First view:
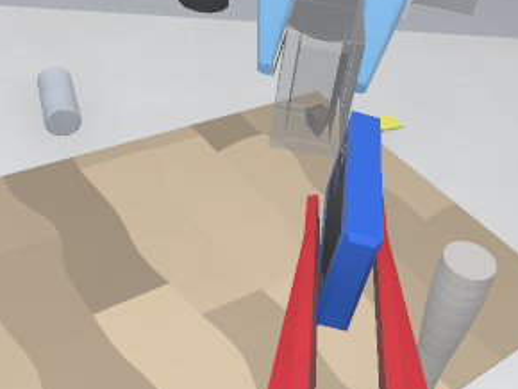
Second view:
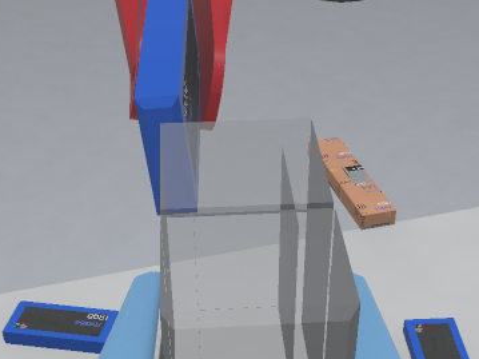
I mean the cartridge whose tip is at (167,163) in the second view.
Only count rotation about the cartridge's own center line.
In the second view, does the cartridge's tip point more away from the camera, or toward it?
toward
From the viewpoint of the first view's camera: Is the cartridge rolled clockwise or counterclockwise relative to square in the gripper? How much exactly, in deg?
17° clockwise
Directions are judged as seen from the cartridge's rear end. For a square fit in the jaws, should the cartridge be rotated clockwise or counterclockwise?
counterclockwise
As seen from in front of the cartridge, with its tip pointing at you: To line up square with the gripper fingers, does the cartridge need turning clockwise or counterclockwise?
clockwise
